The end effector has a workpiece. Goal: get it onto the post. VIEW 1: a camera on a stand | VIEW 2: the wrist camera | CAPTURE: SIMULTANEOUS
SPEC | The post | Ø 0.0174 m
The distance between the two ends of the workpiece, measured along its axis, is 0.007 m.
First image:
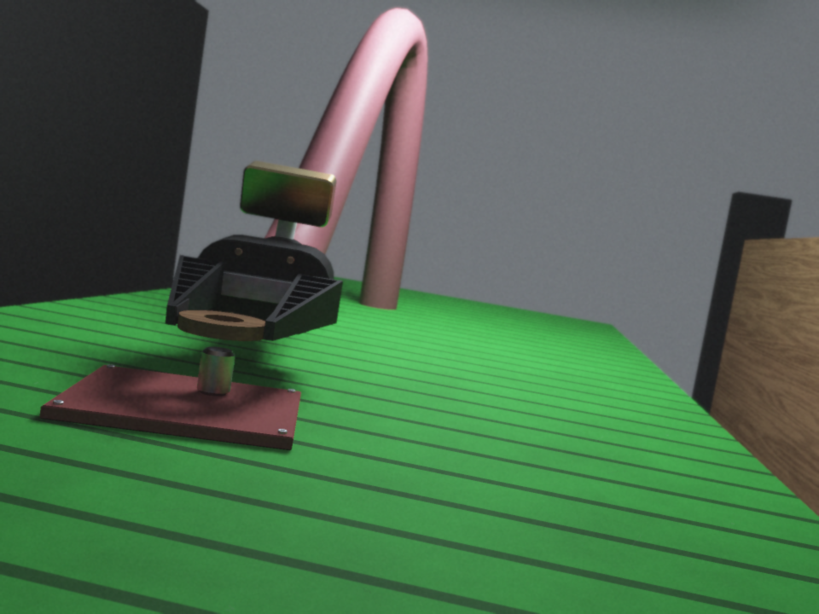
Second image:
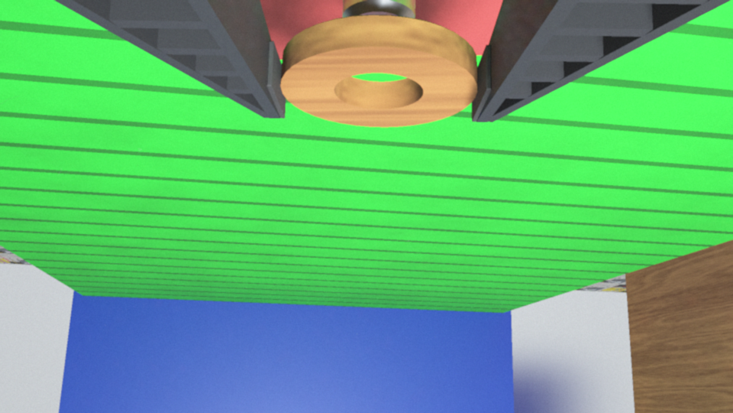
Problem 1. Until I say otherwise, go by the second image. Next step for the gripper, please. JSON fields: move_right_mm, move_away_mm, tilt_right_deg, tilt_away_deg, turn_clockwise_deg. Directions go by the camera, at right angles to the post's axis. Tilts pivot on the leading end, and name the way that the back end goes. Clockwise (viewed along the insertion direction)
{"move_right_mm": -0.4, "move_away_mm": -0.4, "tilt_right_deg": 0, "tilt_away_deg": 0, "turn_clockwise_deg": 0}
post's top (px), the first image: (219, 349)
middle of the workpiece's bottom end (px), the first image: (222, 332)
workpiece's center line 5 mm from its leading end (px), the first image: (223, 322)
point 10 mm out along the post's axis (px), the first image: (221, 330)
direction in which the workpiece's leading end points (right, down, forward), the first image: [-0.15, 0.98, 0.10]
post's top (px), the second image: (378, 26)
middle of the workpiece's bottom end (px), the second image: (379, 63)
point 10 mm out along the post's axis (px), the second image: (377, 64)
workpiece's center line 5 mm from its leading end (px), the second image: (379, 82)
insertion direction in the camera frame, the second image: [0.02, -0.97, 0.25]
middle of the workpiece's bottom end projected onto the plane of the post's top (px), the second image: (380, 27)
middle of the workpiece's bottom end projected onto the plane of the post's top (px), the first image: (219, 349)
